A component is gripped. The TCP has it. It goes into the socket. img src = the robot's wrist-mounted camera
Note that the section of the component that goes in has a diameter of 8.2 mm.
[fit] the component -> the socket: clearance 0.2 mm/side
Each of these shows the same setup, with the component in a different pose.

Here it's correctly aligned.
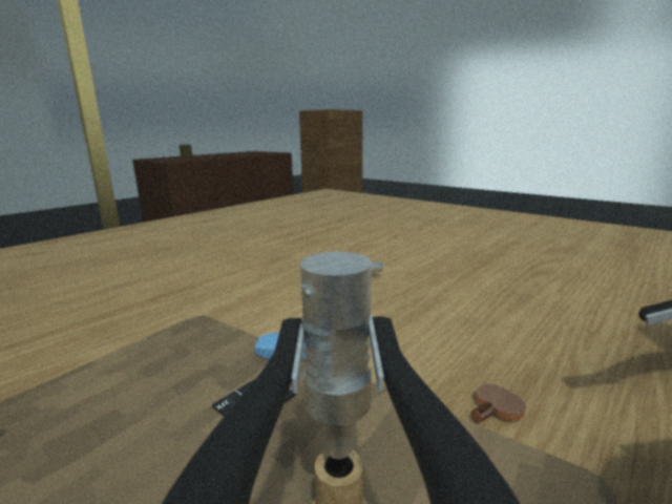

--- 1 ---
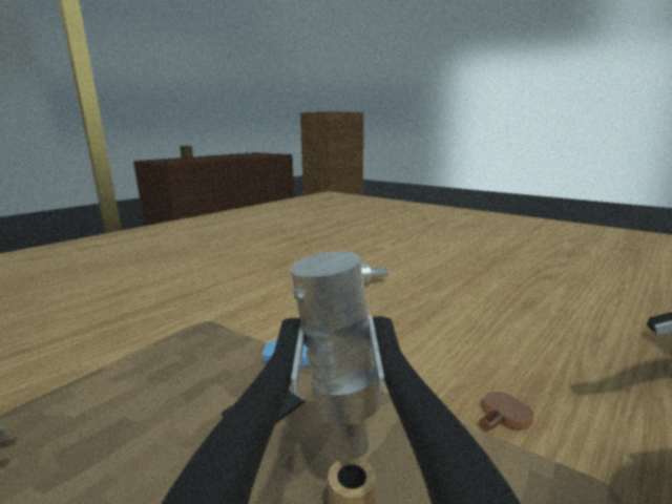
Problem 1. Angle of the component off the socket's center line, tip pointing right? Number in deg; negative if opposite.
7.7

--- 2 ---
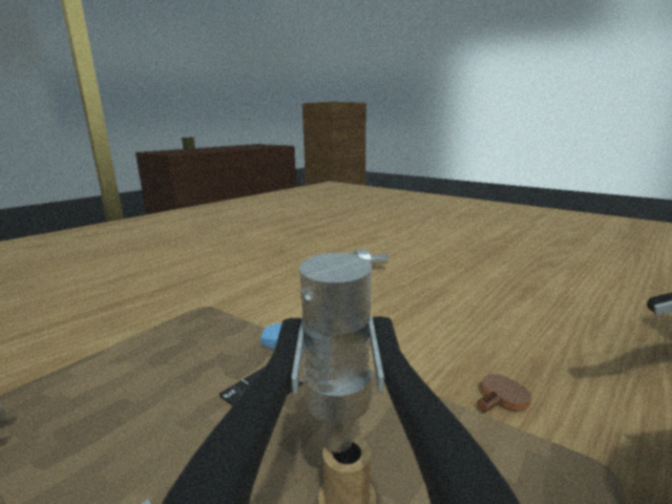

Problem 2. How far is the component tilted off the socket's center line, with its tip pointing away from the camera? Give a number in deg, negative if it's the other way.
3.3

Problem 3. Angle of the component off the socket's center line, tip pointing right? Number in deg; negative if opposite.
0.2

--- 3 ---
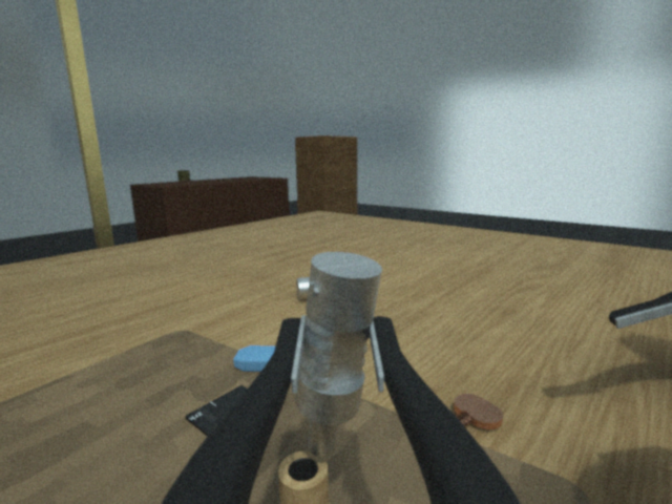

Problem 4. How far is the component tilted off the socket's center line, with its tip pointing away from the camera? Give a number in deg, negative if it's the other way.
5.5

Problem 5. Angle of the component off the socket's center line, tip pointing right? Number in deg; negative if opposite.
-7.5

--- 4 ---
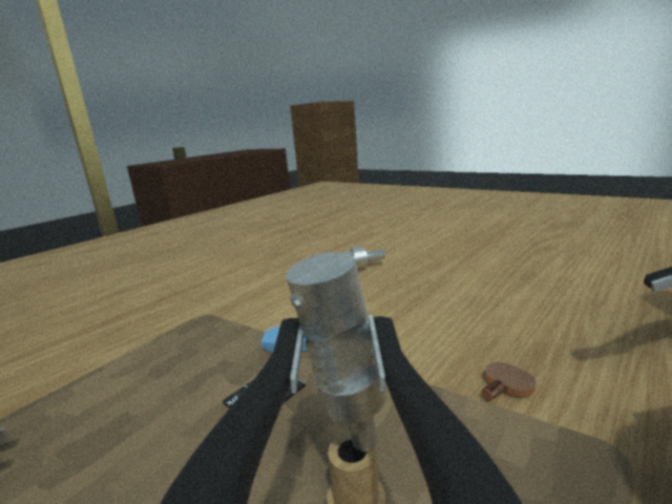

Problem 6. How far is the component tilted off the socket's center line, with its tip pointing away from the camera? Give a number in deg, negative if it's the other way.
2.3

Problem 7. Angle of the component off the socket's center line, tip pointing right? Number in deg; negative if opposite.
8.2
